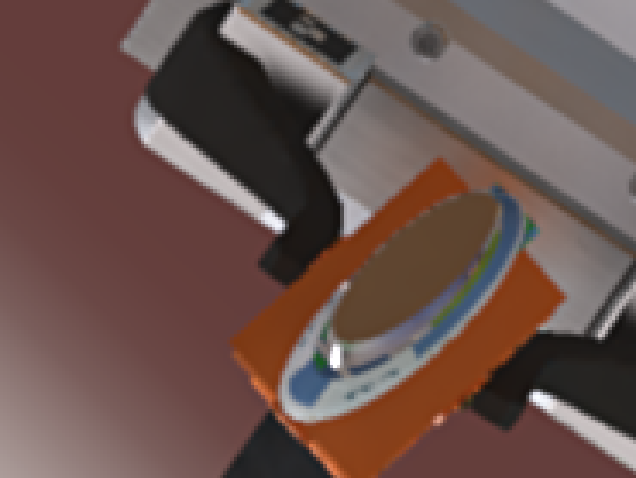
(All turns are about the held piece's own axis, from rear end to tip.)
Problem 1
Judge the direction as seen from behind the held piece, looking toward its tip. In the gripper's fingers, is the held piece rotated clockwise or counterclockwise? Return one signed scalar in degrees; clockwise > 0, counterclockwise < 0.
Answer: -14

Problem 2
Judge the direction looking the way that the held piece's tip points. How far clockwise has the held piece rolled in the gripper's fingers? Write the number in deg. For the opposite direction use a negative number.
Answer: -14

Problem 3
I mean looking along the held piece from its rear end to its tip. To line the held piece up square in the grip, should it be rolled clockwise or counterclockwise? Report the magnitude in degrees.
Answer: clockwise, 14 degrees
